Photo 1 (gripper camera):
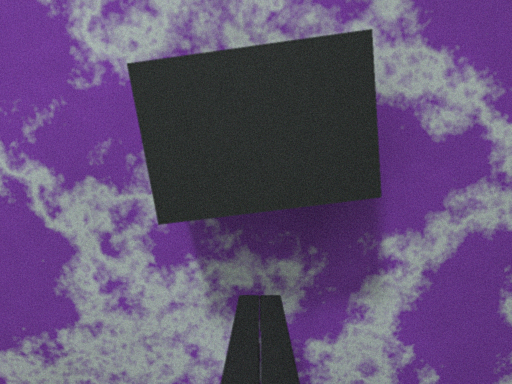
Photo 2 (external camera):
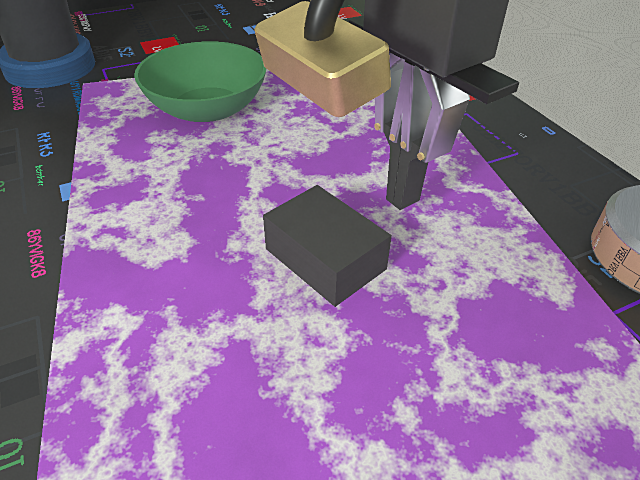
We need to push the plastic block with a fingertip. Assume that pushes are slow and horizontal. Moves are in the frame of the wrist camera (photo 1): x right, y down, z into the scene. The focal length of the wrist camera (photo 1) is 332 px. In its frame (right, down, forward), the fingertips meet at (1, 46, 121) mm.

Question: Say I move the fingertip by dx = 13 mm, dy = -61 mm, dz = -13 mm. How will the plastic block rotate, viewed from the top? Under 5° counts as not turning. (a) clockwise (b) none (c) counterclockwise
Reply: c

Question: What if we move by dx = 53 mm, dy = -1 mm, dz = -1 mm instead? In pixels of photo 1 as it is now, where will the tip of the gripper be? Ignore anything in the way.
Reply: (406, 317)

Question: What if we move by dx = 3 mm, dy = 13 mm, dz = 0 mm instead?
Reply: (269, 353)

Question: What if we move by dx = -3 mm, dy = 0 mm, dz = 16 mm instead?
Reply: (251, 303)
